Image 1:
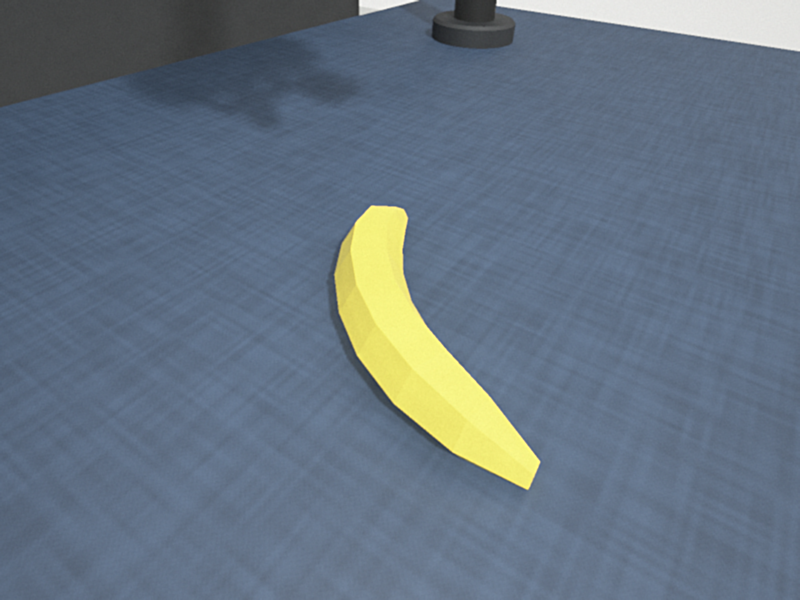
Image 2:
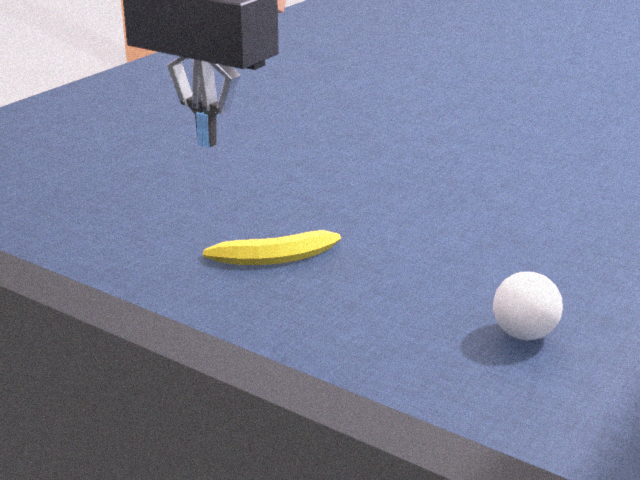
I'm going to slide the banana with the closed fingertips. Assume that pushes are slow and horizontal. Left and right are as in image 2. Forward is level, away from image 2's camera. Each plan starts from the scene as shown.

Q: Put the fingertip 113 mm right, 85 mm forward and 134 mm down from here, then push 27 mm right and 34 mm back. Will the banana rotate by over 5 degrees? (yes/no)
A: yes

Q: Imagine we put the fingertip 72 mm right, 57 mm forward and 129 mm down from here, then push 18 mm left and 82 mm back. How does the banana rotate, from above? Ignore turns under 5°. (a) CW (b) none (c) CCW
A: a

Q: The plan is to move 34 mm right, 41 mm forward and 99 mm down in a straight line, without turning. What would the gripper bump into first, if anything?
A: Nothing
